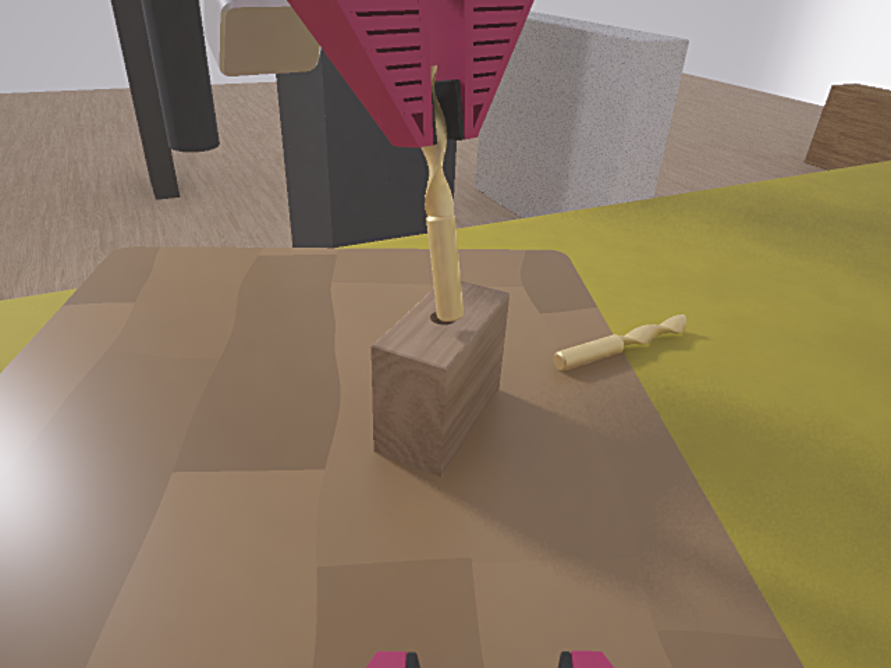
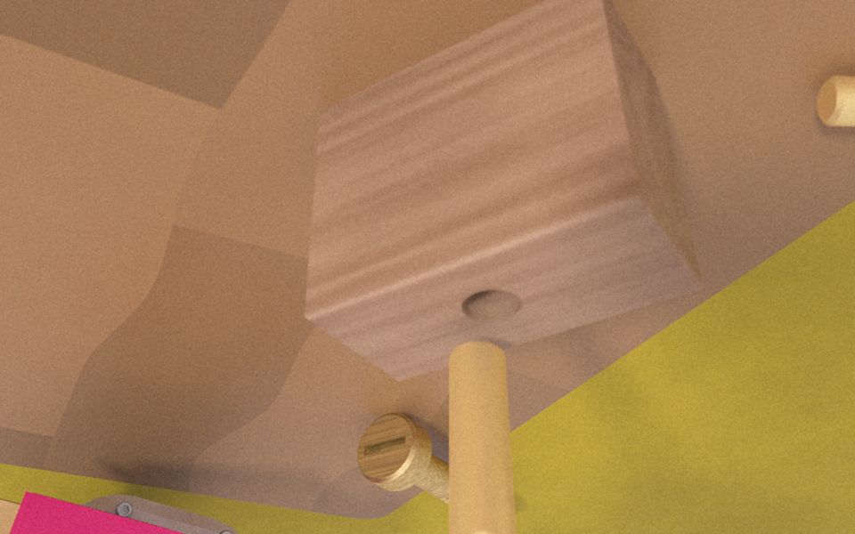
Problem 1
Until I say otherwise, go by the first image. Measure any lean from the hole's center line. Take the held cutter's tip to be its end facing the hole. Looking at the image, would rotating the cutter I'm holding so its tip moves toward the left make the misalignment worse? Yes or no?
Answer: No

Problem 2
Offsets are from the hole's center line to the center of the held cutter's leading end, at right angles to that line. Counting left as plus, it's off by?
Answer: -2.5 mm

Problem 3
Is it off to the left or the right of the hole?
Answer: right

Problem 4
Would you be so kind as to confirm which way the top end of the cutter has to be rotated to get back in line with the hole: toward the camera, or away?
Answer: Toward

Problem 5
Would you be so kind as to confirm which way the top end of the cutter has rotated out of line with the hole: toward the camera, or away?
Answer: Away

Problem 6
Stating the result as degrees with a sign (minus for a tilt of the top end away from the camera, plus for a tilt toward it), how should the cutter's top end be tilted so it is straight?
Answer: +9°

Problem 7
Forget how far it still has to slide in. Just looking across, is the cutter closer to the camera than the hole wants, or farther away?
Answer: closer

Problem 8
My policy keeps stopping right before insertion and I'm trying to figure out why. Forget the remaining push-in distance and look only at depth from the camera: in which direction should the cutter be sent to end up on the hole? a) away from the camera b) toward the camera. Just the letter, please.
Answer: a

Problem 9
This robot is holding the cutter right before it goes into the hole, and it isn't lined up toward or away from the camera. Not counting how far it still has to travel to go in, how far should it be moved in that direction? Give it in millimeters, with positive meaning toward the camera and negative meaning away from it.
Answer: -7.4 mm
